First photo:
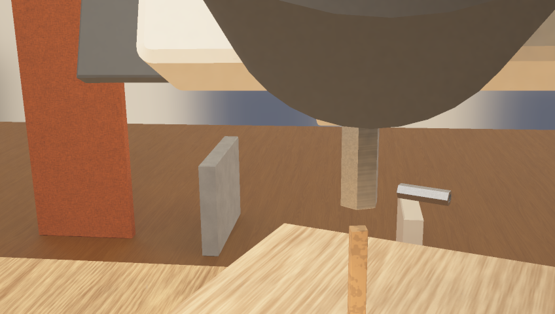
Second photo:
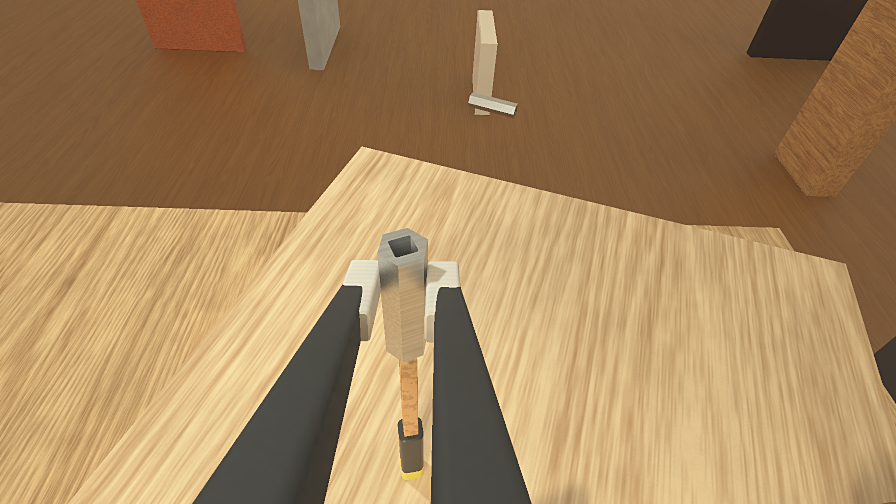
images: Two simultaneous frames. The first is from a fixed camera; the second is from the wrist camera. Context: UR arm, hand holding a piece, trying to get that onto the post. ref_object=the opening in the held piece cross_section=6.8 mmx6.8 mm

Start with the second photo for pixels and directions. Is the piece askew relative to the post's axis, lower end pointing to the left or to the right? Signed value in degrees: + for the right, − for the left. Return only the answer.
0

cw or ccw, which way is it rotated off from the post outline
ccw

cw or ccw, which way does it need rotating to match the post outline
cw

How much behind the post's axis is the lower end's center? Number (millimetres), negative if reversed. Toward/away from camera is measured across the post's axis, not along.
-1.8

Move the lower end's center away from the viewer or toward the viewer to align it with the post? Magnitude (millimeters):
Away, 1.8 mm

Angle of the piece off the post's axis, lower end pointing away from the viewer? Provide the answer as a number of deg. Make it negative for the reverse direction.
0

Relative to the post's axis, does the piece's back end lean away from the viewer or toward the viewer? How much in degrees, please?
0°

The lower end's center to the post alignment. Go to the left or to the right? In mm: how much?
Right, 0.2 mm
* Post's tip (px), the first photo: (358, 228)
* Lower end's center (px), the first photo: (359, 203)
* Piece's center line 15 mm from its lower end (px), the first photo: (359, 165)
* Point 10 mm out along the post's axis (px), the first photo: (359, 203)
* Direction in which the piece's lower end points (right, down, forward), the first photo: [0.01, 0.96, 0.27]
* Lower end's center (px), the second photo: (406, 344)
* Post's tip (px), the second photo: (407, 356)
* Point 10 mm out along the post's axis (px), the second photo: (407, 340)
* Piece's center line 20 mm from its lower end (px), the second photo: (405, 309)
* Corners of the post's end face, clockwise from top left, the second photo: (398, 350), (415, 347), (417, 362), (400, 365)
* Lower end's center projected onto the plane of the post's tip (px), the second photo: (407, 360)
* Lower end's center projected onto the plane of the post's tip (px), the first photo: (358, 230)
